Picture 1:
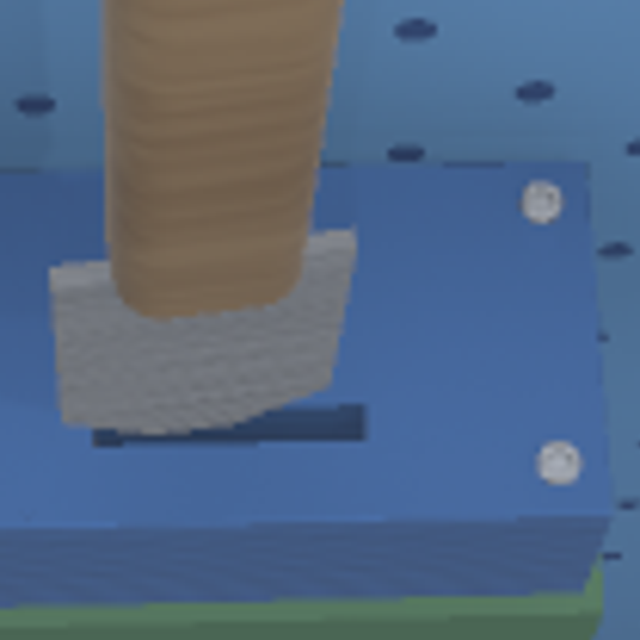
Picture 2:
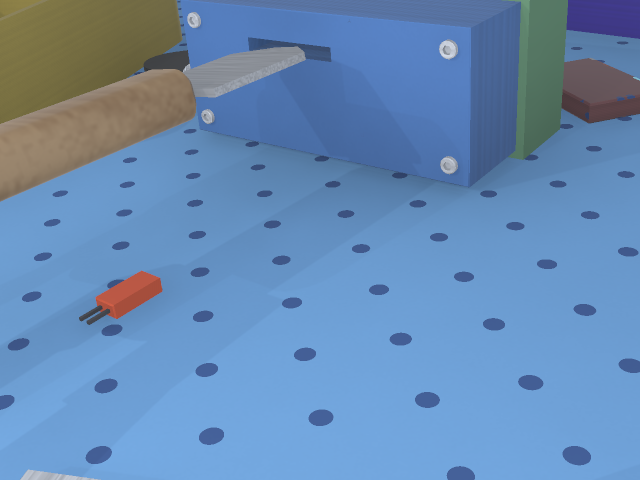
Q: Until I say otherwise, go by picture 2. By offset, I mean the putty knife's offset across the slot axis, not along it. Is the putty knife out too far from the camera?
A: No

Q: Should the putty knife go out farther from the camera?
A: Yes

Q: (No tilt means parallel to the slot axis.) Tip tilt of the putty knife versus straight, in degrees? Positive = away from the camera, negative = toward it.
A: -3.0°

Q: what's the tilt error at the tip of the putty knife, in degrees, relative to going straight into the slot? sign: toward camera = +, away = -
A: +3.0°

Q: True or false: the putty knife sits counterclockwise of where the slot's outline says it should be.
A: True.

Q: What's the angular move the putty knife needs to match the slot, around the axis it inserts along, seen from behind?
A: 8.2 degrees clockwise
